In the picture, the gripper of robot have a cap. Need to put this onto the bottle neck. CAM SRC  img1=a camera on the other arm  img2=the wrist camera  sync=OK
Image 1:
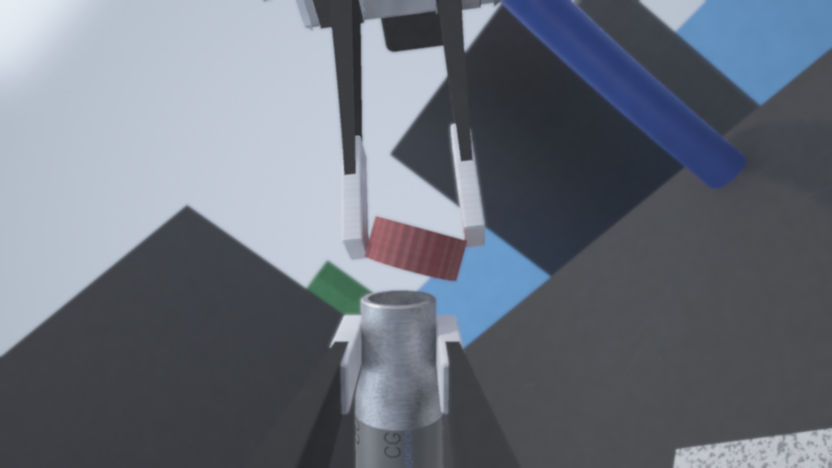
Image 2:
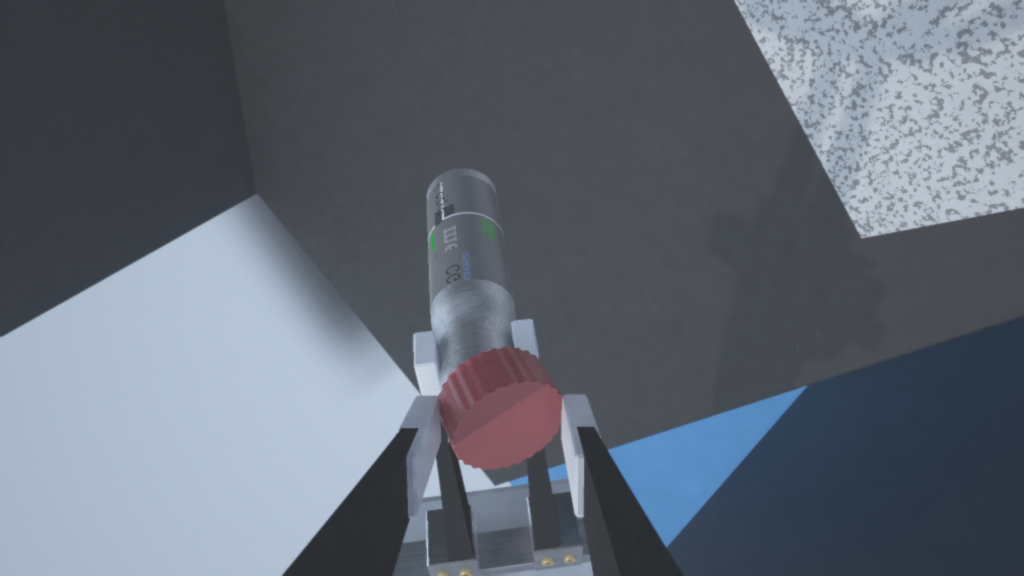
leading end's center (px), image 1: [410, 268]
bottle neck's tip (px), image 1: [398, 297]
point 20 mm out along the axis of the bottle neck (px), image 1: [398, 219]
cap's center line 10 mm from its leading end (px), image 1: [420, 232]
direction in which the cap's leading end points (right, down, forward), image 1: [-0.26, 0.96, 0.01]
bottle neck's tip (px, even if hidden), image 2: [481, 398]
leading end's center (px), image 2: [492, 391]
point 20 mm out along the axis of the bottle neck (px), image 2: [488, 471]
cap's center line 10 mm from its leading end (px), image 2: [508, 423]
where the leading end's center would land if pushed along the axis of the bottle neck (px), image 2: [490, 371]
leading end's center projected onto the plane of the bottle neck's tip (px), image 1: [410, 289]
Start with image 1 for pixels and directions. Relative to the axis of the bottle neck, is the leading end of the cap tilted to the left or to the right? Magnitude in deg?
left, 16°
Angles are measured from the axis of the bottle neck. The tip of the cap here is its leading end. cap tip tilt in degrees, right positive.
-16
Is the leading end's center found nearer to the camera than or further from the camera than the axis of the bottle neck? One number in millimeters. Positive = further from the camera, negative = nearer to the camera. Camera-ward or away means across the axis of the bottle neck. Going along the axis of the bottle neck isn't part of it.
9.5
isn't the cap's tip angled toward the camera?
yes
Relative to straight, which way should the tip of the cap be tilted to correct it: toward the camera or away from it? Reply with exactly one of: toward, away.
away
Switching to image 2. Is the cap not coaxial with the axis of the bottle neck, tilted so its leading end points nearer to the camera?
no
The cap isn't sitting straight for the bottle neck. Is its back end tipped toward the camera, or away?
Toward
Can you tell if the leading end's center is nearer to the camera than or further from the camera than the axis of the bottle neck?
nearer
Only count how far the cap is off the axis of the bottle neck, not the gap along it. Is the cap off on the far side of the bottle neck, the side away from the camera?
No
